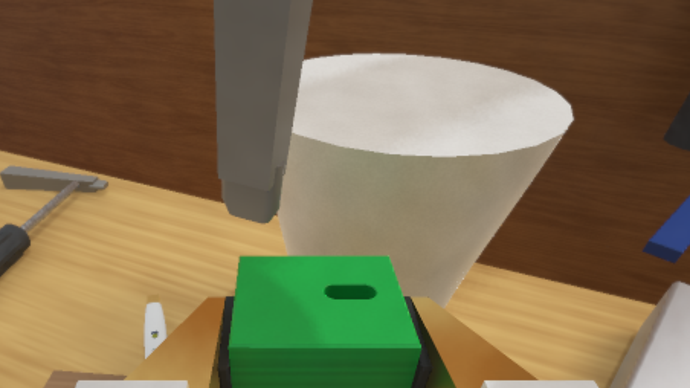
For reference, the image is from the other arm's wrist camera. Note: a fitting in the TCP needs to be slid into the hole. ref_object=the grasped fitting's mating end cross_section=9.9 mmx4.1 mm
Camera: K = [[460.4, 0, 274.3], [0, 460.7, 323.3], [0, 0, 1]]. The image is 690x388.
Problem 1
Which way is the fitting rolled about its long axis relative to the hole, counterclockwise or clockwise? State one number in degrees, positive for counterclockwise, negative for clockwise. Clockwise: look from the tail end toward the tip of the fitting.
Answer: -20

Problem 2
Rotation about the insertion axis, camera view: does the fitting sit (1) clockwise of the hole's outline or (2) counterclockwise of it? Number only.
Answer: 1

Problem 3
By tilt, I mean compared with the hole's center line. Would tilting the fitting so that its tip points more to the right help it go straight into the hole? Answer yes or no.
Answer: yes

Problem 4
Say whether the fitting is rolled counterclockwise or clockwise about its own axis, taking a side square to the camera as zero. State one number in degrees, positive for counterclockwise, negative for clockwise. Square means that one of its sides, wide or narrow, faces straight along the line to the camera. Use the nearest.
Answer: -21

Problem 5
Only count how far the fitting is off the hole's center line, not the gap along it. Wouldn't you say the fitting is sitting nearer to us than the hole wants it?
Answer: Yes

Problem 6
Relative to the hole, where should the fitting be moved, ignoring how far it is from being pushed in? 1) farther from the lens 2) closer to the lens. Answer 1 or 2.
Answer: 1
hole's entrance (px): (350, 291)
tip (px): (249, 215)
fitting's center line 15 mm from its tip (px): (256, 123)
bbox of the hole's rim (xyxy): [324, 283, 376, 298]
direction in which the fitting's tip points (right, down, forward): [-0.10, 0.75, 0.65]
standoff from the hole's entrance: 2.29 cm
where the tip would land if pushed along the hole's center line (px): (253, 320)
